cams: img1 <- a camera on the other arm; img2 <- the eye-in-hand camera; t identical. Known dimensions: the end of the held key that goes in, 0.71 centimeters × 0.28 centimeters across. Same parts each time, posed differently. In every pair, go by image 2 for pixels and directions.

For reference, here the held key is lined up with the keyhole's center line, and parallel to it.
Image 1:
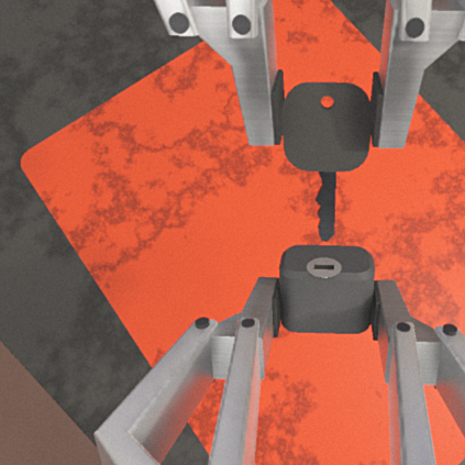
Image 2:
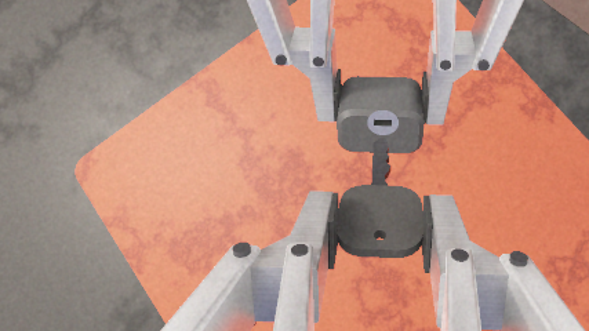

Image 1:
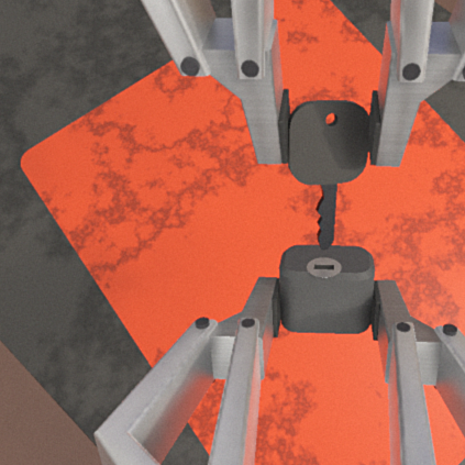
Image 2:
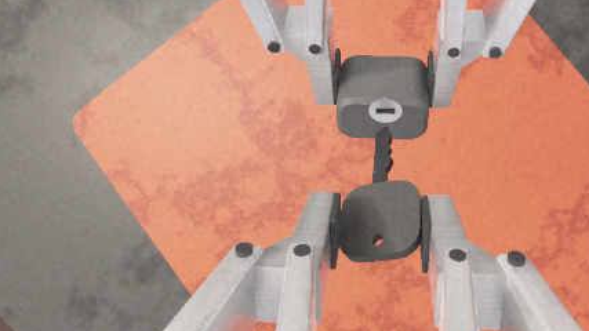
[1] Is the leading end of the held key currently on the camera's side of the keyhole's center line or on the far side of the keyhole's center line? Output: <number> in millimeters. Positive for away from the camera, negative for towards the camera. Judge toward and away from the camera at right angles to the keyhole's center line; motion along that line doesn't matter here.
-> 4

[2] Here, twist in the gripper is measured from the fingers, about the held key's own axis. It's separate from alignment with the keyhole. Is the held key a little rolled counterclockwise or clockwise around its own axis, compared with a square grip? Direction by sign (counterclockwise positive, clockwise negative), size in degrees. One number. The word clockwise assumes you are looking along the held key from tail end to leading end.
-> 18.2
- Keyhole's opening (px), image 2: [385, 111]
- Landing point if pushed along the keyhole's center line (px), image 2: [386, 118]
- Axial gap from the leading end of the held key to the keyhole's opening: 6 mm

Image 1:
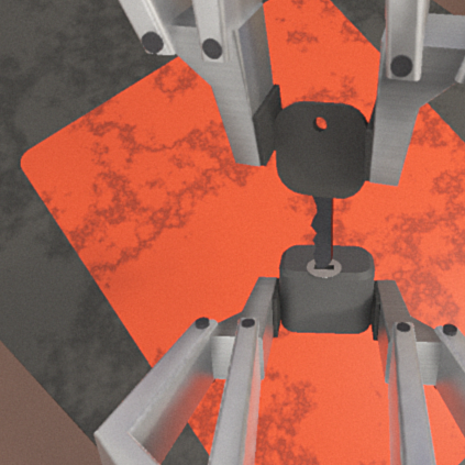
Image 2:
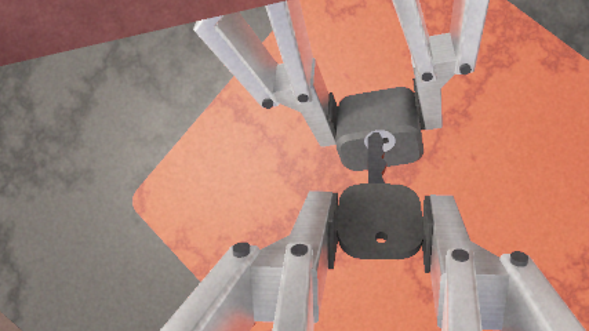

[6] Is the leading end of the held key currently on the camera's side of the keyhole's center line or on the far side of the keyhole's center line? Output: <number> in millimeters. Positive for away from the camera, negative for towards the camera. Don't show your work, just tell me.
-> -12

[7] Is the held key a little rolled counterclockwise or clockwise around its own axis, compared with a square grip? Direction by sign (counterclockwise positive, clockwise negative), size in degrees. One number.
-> -2.4
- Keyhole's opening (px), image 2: [379, 141]
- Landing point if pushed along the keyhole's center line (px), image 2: [375, 120]
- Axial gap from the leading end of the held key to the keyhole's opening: 8 mm

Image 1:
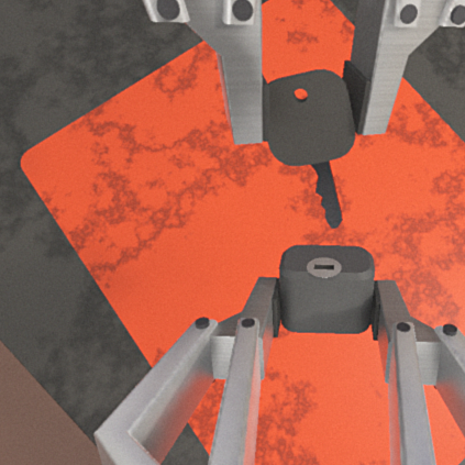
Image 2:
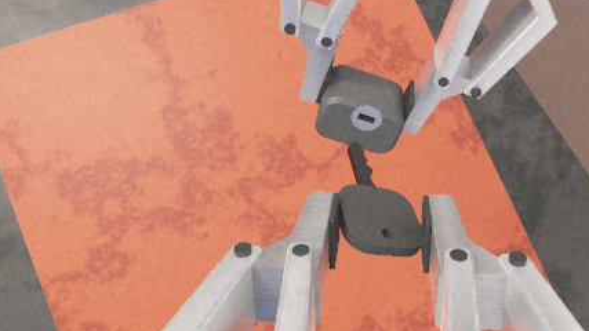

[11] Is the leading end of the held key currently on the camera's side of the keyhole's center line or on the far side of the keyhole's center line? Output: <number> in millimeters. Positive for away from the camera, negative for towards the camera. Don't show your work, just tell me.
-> 1

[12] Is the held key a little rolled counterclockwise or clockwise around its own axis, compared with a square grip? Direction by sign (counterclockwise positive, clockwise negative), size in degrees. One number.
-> -20.9
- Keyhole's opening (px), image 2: [366, 118]
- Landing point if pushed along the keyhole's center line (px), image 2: [356, 119]
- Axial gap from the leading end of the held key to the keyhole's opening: 16 mm
